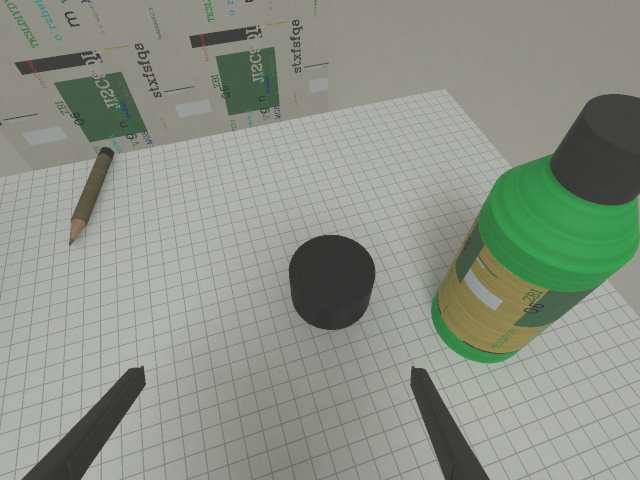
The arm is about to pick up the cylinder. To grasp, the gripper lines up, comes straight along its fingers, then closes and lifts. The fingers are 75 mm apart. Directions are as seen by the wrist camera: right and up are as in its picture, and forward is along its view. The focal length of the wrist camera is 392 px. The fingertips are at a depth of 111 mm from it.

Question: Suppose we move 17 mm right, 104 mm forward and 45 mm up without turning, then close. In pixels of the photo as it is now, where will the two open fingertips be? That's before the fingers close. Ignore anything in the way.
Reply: [261, 227] and [397, 227]

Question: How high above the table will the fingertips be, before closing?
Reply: 37 mm

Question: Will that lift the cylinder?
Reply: No

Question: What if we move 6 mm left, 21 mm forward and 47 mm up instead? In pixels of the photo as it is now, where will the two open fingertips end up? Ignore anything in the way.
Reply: [156, 214] and [379, 214]

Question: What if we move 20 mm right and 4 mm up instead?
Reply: [214, 360] and [480, 360]

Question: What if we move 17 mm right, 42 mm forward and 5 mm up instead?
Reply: [236, 324] and [428, 324]

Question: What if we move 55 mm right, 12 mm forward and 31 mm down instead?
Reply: [339, 461] and [578, 461]

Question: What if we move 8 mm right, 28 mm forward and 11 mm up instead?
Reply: [201, 316] and [414, 317]

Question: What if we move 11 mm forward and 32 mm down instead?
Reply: [160, 465] and [402, 465]

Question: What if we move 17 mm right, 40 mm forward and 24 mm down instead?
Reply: [234, 401] and [430, 401]
